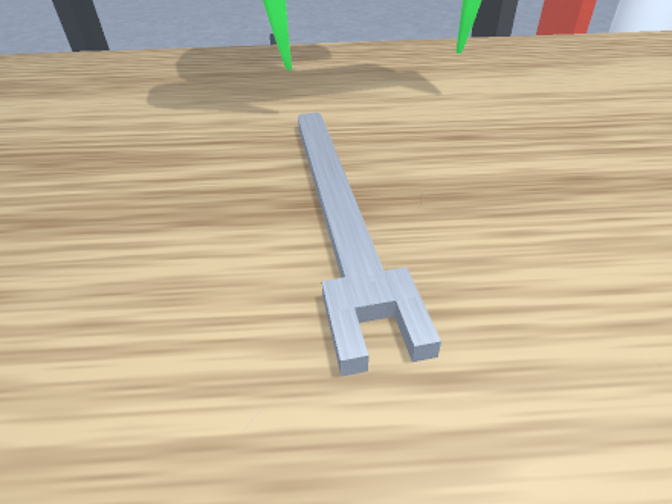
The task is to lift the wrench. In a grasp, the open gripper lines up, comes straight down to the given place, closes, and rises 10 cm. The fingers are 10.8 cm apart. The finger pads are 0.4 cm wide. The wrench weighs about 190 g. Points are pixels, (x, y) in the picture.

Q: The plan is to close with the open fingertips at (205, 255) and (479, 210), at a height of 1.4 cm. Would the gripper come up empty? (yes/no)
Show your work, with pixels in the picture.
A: Way in: clear.
Between the pads: nothing. They close 0.6 cm short of it.
Answer: yes
